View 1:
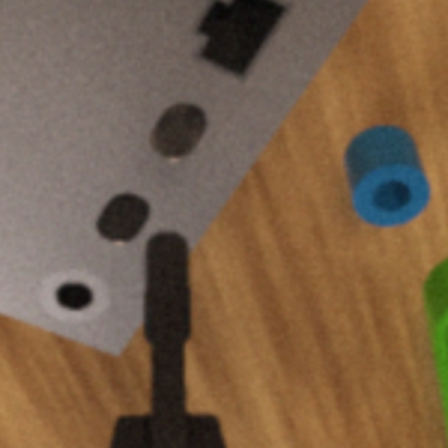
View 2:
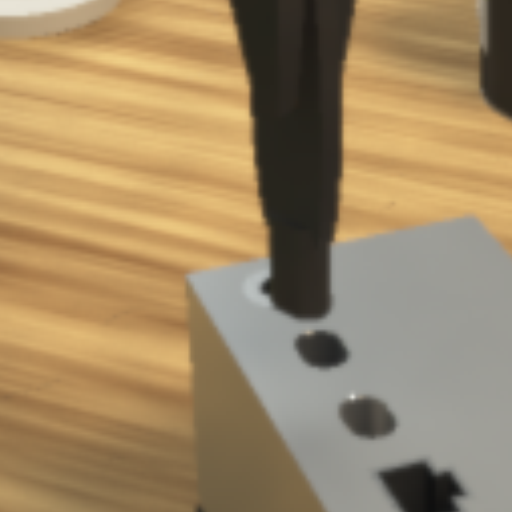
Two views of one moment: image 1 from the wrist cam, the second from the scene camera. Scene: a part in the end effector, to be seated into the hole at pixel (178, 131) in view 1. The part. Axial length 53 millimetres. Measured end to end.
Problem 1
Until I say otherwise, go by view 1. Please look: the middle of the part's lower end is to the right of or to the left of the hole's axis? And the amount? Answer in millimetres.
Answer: 2.1 mm left
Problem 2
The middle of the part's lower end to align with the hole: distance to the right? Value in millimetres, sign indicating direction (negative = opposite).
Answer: 2.1
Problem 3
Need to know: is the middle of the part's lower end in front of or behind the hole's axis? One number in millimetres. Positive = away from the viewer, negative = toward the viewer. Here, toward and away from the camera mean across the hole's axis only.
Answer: 14.1
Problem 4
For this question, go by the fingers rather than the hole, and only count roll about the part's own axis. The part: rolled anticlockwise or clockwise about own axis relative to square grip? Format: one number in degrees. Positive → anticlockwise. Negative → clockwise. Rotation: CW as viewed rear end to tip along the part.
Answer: -1
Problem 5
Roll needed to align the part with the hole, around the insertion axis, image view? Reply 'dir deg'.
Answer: cw 27
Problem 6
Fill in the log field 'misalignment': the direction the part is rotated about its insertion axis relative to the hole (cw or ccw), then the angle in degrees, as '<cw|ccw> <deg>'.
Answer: ccw 27
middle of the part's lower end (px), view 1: [167, 255]
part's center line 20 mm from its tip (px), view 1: [167, 349]
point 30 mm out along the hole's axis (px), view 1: [182, 260]
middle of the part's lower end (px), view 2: [301, 305]
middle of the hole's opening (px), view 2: [367, 416]
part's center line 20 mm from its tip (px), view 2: [298, 184]
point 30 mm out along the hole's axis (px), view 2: [366, 235]
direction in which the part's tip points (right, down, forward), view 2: [0.02, 0.87, 0.48]
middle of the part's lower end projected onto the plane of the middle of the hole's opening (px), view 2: [302, 374]
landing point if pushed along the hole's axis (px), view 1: [166, 206]
